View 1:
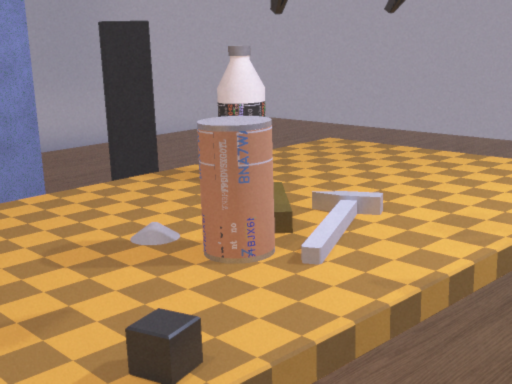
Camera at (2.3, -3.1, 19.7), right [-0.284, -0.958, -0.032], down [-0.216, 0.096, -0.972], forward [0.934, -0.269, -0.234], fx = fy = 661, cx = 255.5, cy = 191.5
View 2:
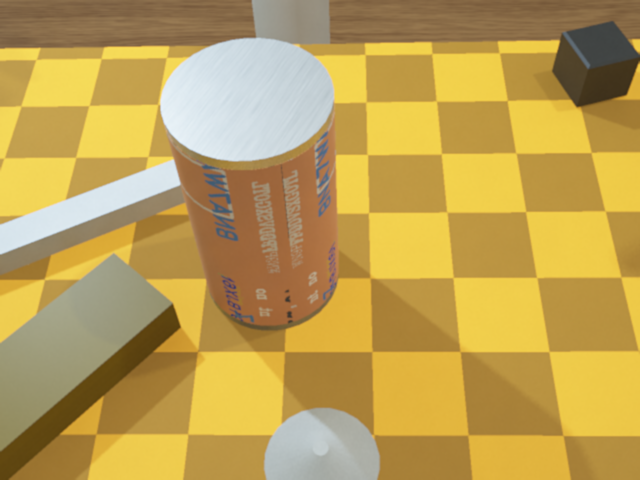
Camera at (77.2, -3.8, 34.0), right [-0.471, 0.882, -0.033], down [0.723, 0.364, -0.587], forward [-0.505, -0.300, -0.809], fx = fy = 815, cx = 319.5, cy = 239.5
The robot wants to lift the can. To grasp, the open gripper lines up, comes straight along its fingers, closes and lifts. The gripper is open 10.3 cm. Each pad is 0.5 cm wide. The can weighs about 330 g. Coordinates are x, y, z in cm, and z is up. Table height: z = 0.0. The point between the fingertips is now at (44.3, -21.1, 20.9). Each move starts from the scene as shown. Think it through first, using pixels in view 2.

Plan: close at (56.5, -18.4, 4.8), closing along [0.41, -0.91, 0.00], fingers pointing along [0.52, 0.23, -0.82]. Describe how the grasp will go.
Open fingertips: (167, 169) and (384, 176)
Their height above the table: 4.8 cm
Way in: clear.
The fingers overlap it by 1.7 cm from their tips.
They meet a corner or a slope.
That's too steep for friction to hold.
Answer: It slips out as the fingers close.

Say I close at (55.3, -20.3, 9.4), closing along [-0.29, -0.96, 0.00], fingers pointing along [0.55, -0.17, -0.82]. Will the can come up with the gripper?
Open fingertips: (168, 20) and (325, 130)
Their height above the table: 9.4 cm
Way in: a finger hits the can at (330, 110).
Answer: No.

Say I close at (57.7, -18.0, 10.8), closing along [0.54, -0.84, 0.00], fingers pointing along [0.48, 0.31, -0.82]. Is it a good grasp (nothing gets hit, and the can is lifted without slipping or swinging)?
Open fingertips: (128, 109) and (382, 89)
Their height above the table: 10.8 cm
Way in: clear.
The fingers overlap it by 1.9 cm from their tips.
Width at the pads: 6.1 cm
Once gripped, the pads press on it about 20° from head-on.
Weight: about 330 g
Center of mass: (262, 196)
The pads can hold that.
Answer: Yes.

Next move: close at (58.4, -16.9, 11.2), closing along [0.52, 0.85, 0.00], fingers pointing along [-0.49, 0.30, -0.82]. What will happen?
Open fingertips: (212, 38) and (337, 199)
Their height above the table: 11.2 cm
Way in: clear.
The fingers overlap it by 1.4 cm from their tips.
Width at the pads: 6.5 cm
Once gripped, the pads press on it head-on.
Weight: about 330 g
Center of mass: (262, 196)
The pads can hold that.
Answer: It's held firmly, and lifts cleanly.

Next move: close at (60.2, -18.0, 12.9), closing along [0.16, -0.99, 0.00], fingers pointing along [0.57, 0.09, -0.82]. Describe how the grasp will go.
Open fingertips: (92, 73) and (350, 132)
Their height above the table: 12.9 cm
Way in: clear.
Between the pads: nothing. They close 0.6 cm short of it.
Answer: The fingers miss it, and close on air.

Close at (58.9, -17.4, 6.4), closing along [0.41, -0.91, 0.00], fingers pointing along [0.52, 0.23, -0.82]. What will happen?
Open fingertips: (148, 190) and (382, 198)
Their height above the table: 6.4 cm
Way in: clear.
The fingers overlap it by 6.3 cm from their tips.
Width at the pads: 6.5 cm
Once gripped, the pads press on it head-on.
Weight: about 330 g
Center of mass: (262, 196)
The pads can hold that.
Answer: It's held firmly, and lifts cleanly.
